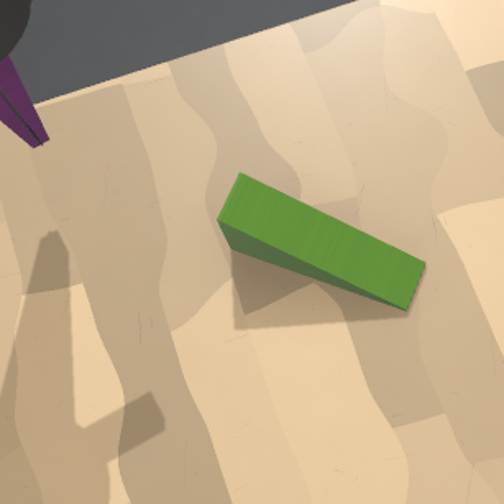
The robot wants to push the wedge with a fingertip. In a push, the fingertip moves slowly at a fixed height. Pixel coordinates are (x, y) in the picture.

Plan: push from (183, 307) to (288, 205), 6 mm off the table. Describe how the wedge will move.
It slides, and turns clockwise by about 40° (seen from above).
